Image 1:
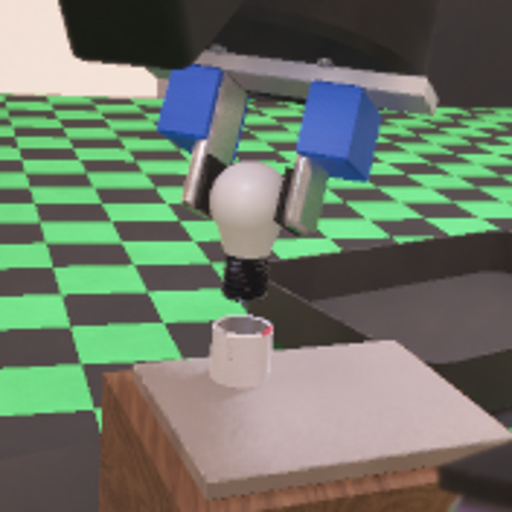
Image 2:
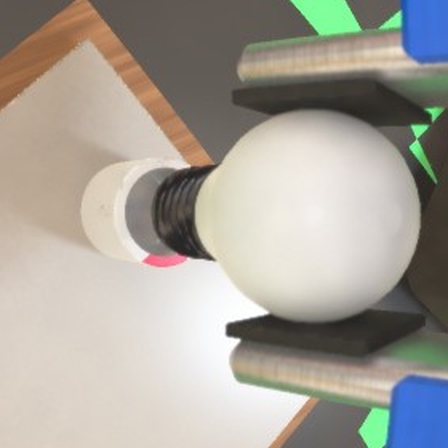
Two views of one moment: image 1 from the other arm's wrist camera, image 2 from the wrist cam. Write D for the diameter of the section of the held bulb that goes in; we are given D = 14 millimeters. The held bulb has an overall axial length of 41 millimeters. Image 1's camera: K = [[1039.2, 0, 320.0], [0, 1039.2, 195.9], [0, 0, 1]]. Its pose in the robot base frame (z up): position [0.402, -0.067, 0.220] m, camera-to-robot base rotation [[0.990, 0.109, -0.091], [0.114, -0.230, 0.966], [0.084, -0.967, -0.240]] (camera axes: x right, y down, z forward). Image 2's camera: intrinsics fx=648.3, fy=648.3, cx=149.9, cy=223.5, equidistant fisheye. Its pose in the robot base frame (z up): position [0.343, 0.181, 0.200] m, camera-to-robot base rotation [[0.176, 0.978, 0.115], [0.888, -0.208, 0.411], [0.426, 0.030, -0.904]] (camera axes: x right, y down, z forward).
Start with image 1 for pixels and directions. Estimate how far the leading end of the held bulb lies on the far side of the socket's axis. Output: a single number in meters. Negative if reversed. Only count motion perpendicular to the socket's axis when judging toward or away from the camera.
-0.0008

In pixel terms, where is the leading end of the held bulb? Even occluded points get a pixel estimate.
x=243, y=295

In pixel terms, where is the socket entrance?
x=243, y=325

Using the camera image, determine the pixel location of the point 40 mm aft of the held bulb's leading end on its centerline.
x=252, y=166

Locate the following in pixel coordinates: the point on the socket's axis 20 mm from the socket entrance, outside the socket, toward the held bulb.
x=247, y=263

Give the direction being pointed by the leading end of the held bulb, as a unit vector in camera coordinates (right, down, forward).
[-0.08, 0.97, 0.24]

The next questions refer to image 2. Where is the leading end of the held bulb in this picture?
x=190, y=212

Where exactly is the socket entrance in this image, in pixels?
x=166, y=212

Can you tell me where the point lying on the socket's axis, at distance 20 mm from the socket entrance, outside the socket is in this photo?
x=230, y=214

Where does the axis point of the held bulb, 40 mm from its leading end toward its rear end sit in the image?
x=381, y=218

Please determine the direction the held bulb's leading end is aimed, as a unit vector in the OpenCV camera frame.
[-0.43, -0.03, 0.90]

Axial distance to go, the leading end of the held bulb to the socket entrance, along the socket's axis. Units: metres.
0.0099 m

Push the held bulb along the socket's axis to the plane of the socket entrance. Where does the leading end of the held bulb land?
x=161, y=211

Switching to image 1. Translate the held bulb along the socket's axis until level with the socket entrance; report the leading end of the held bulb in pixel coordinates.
x=241, y=326

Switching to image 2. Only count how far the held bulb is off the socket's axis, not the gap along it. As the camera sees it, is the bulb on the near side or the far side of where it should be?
the near side

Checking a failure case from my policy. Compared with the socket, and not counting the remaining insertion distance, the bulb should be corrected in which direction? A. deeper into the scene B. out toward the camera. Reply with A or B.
A
